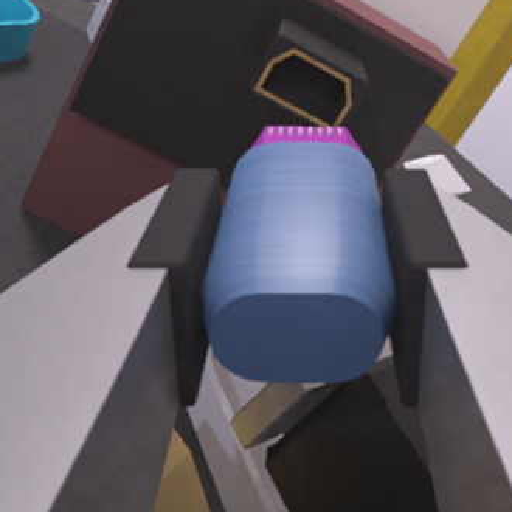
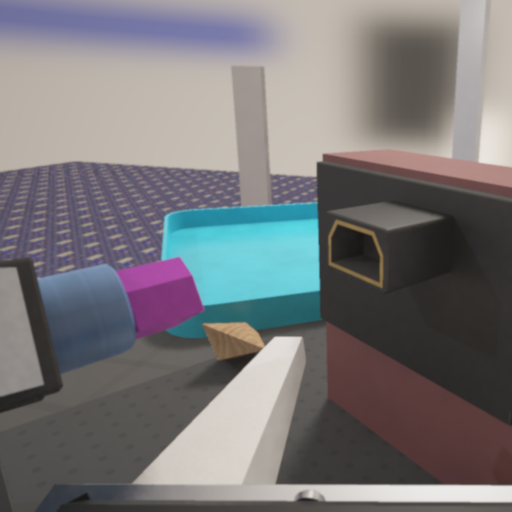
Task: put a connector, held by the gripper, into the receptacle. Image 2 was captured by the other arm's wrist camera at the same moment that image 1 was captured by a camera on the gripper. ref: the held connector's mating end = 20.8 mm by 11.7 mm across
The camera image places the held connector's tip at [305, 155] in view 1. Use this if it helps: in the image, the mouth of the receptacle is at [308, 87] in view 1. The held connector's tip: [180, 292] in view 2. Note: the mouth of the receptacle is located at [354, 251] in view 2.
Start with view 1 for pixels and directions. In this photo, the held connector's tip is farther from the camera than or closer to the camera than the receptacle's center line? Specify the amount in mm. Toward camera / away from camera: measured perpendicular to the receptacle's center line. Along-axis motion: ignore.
closer, 0.1 mm

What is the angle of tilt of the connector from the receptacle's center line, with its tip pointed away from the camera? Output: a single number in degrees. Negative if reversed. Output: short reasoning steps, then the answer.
If it were straight, the connector would be seen about 22° from end-on
It's seen about 24° from end-on
Its tail end leans 24 - 22 = 2° farther from the camera, so its tip points closer to the camera
Final answer: -2

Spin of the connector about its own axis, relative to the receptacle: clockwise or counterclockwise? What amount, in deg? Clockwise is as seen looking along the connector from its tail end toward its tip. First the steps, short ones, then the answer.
Across its tip, its midline runs from [250, 154] to [360, 155]
Matched to the receptacle, that would run from [256, 129] to [352, 179]
So it's rolled about 30° counterclockwise
Final answer: counterclockwise, 30°

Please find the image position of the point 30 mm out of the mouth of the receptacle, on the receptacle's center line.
[306, 128]

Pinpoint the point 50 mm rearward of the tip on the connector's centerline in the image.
[297, 327]

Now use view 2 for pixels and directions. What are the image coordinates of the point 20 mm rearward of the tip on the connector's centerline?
[65, 324]

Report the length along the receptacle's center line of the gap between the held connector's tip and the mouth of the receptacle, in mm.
45.2 mm

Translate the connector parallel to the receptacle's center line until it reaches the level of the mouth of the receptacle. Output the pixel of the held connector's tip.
[354, 250]

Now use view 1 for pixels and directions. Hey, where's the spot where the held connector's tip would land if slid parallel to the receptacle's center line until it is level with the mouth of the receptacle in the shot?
[308, 87]

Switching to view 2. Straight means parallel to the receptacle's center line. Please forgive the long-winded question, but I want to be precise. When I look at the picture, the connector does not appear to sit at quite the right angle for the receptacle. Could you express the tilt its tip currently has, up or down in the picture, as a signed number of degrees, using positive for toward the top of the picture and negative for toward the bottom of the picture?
+2°

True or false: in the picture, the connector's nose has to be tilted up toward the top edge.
False
